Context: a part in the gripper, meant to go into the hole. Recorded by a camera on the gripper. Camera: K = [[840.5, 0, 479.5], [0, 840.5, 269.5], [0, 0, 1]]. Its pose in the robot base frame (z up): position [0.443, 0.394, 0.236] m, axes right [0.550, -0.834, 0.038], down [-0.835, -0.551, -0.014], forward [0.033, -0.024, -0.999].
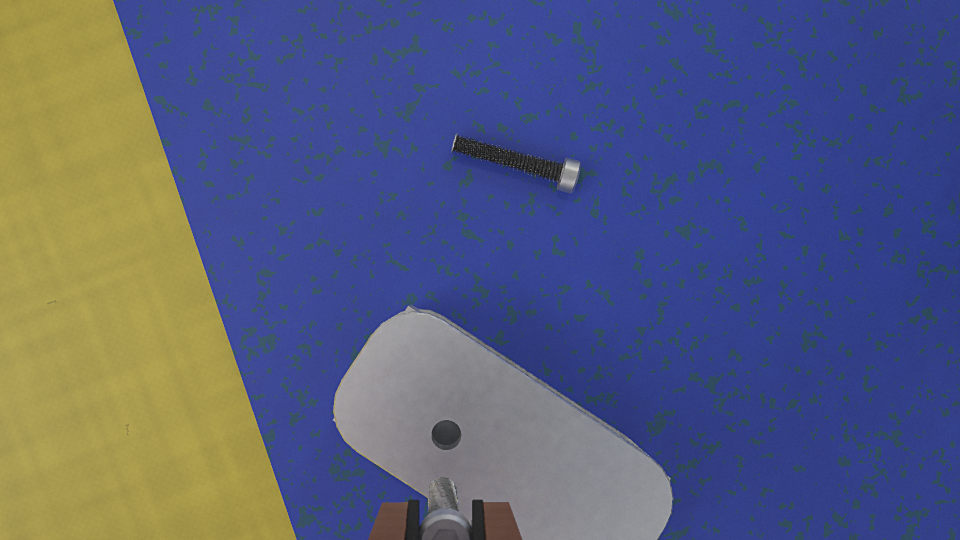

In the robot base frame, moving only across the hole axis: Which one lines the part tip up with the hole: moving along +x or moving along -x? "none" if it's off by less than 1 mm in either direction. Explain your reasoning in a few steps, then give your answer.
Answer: Move right ≈ 0.8 mm, along [0.55, -0.84, 0.00]
Move toward the bottom of the picture ≈ -5.7 mm, along [-0.84, -0.55, 0.00]
x: 0.8 × 0.55 + -5.7 × -0.84 = 5.2 mm
Final answer: +x

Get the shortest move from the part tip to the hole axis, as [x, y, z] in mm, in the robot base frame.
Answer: [5.2, 2.5, 0.0]

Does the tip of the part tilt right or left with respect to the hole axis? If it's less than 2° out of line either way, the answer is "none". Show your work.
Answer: Tip at (442, 490)
30 mm back along its center line: (445, 533)
If it were straight, that would be at (441, 533)
The difference has a component of 3.8 px right
At about 5.8 px/mm, that's 3.8 / 5.8 = 0.7 mm
Its rear end leans asin(0.7 / 30) = 1° that way, so its tip points left
Final answer: none

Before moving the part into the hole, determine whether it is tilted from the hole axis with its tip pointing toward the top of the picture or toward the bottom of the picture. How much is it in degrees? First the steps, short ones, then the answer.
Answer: Tip at (442, 490)
30 mm back along its center line: (445, 533)
If it were straight, that would be at (441, 533)
The difference has a component of 0.1 px toward the top of the picture
At about 5.82 px/mm, that's 0.1 / 5.82 = 0.0 mm
Its rear end leans asin(0.0 / 30) = 0° that way
Final answer: 0°

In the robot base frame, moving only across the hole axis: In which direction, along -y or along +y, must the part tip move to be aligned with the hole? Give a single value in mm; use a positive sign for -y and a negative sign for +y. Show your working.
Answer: Move right ≈ 0.8 mm, along [0.55, -0.84, 0.00]
Move toward the bottom of the picture ≈ -5.7 mm, along [-0.84, -0.55, 0.00]
y: 0.8 × -0.84 + -5.7 × -0.55 = 2.5 mm
Final answer: -2.5

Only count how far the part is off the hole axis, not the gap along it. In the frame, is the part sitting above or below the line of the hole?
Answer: Below

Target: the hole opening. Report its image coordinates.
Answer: (446, 435)

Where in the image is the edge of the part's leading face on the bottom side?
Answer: (442, 504)

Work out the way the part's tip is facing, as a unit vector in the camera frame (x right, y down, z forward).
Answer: [-0.06, 0.01, 1.00]

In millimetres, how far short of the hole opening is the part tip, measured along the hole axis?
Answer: Unclear when looking along the axis: probably 15 to 38 mm. A side view would help.

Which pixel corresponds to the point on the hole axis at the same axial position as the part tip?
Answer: (446, 462)

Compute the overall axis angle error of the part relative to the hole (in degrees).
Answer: 1°
